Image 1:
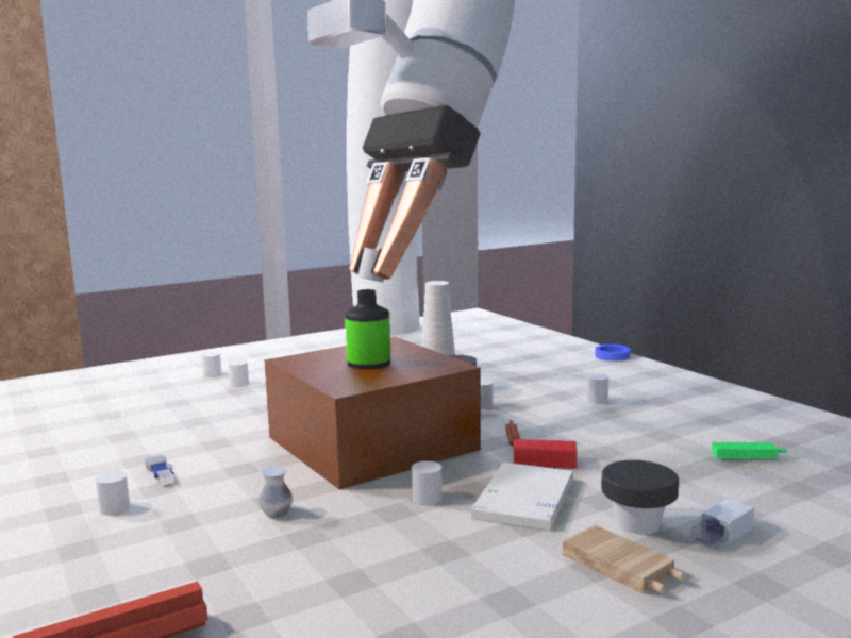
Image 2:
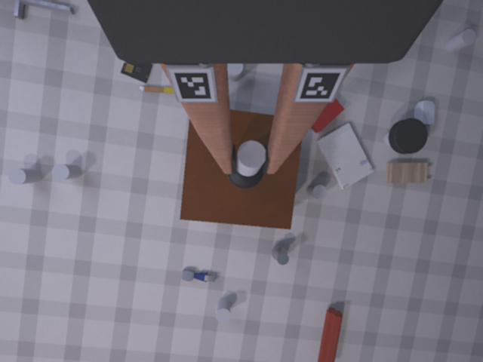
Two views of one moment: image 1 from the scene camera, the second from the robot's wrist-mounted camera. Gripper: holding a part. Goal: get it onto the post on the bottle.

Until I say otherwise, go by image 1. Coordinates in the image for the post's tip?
(366, 290)
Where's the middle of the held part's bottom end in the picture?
(370, 279)
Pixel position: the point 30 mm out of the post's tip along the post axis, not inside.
(364, 248)
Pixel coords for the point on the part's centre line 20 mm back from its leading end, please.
(376, 252)
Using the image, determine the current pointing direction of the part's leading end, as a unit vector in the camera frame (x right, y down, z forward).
[-0.23, 0.97, 0.07]
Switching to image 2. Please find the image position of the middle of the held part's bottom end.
(247, 164)
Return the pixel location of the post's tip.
(247, 169)
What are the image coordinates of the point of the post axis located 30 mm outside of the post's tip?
(252, 170)
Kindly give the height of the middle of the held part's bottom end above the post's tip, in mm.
7.2 mm
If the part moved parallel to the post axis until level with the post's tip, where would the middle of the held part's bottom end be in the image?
(246, 164)
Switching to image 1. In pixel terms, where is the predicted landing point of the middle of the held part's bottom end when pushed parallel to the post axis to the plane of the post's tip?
(371, 289)
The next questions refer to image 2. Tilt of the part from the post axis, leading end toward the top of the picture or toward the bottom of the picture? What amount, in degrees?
Down, 16.9 degrees
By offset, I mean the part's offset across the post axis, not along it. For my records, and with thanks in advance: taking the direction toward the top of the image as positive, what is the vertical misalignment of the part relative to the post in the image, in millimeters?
+4.5 mm
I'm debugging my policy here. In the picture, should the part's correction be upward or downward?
Downward
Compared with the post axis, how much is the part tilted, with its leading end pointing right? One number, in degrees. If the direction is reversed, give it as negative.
-2.3
